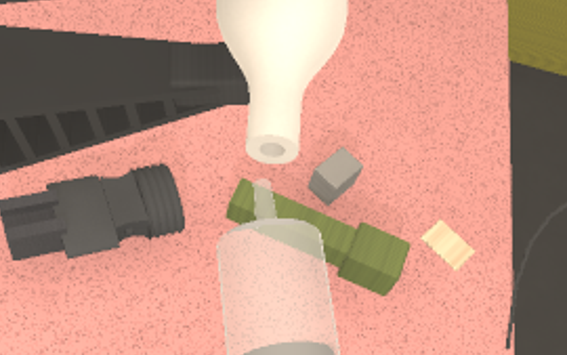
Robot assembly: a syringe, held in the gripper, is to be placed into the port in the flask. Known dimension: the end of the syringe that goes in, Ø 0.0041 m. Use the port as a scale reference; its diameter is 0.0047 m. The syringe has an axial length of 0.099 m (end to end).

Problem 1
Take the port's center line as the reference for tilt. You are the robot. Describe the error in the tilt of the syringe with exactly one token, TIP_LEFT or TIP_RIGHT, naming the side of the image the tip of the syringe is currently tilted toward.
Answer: TIP_LEFT
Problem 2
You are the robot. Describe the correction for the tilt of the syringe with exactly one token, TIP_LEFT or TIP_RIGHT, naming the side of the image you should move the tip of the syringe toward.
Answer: TIP_RIGHT
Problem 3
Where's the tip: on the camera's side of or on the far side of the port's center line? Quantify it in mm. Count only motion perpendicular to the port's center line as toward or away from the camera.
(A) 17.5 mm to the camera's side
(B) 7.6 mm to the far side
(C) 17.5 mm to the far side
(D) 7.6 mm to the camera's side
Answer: B
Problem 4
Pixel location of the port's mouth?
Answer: [272, 150]
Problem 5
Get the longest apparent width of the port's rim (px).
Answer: 26 px
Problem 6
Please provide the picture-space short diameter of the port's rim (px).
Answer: 14 px
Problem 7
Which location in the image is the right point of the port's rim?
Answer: [285, 151]
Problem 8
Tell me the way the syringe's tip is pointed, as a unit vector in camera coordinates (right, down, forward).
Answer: [-0.16, -0.90, 0.40]
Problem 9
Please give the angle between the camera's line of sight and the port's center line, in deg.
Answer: 57 degrees
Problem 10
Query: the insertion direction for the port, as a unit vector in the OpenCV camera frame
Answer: [0.01, -0.92, 0.40]
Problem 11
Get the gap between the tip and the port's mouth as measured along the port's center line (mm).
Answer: 2.7 mm
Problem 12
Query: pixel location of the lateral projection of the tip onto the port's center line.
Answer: [271, 162]
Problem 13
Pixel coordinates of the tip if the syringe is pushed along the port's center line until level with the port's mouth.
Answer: [262, 171]
